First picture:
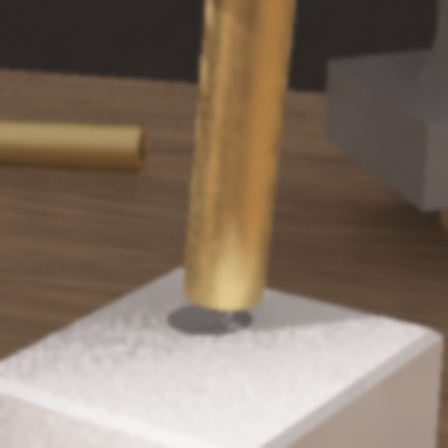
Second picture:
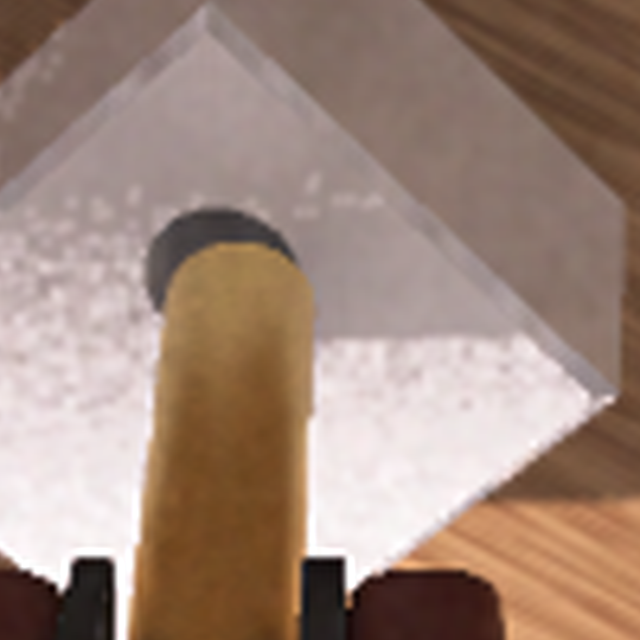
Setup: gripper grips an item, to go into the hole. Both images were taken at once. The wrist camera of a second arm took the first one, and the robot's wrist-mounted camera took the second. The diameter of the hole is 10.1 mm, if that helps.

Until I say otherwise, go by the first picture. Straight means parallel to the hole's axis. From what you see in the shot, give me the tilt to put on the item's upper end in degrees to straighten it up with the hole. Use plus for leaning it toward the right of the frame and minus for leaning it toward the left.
-5°
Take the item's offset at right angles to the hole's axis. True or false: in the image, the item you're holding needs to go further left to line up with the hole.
True
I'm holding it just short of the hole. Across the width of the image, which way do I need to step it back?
To the left.
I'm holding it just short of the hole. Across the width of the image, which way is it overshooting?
To the right.
